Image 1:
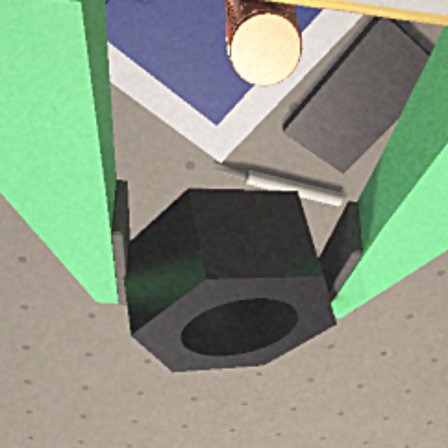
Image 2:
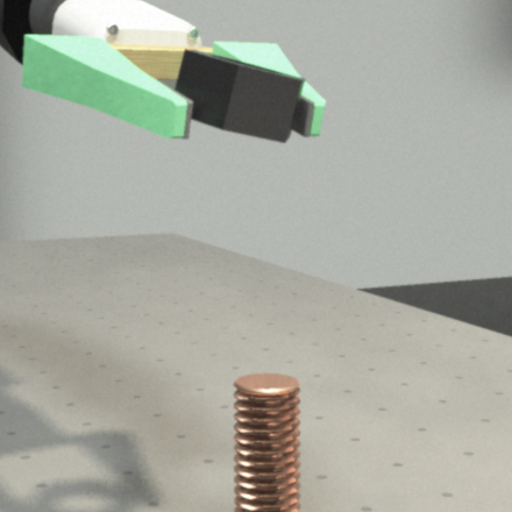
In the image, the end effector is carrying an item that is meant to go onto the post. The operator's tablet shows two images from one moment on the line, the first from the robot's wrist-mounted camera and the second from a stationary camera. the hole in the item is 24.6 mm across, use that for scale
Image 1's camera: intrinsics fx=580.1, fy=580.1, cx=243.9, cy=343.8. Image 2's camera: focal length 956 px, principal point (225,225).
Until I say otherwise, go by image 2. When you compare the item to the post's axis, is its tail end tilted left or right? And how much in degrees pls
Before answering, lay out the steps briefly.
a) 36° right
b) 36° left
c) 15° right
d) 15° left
Leading end at (231,125)
20 mm back along its center line: (246,65)
If it were straight, that would be at (230,63)
The difference has a component of 16.0 px right
At about 3.07 px/mm, that's 16.0 / 3.07 = 5.2 mm
Its tail end leans asin(5.2 / 20) = 15° that way, so its leading end points left
Answer: c
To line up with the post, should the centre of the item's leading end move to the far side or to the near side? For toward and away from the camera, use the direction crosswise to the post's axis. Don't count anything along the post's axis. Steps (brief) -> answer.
Image 2: leading end at (231,125), post at (266,381)
Image 1: leading end at (222,248), post at (265,51)
Let g be the gap along the axis, d the offset away from image 2's camera, and s the offset to the right in image 2
s ≈ -11.5 mm
In image 2 it looks 83.0 mm out along the axis: 0.97 g + 0.26 d = 83.0
In image 1 it looks -16.1 mm across the axis (right is positive): 0.75 d + 0.66 s = -16.1
Solving: g = 88.6 mm, d = -11.3 mm
Answer: Far side
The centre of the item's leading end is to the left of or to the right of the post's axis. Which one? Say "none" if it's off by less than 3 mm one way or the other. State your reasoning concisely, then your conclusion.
Leading end at (231,125), post at (266,381)
Gap along the axis ≈ 89.1 mm
Pushed straight on, it lands at (233,390)
Its miss has a component of 33.3 px left
Scale that way ≈ 2.91 px/mm
Offset = 33.3 / 2.91 = 11.4 mm
Answer: Left
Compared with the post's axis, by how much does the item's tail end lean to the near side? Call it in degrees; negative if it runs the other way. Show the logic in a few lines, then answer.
If it were straight, the item would be seen about 90° from end-on
It's seen about 84° from end-on
Its tail end leans 90 - 84 = 6° to the near side, so its leading end points to the far side
Answer: 6
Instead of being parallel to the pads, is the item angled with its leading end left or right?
Left
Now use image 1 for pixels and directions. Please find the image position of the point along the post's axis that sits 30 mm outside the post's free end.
(273,100)
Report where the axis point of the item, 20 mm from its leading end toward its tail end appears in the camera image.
(239,328)
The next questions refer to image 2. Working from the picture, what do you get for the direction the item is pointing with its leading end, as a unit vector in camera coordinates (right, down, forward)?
[-0.25, 0.95, 0.20]
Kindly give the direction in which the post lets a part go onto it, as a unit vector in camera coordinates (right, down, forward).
[0.01, 0.99, 0.10]
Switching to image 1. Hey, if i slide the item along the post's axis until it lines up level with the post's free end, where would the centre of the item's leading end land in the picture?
(215,58)
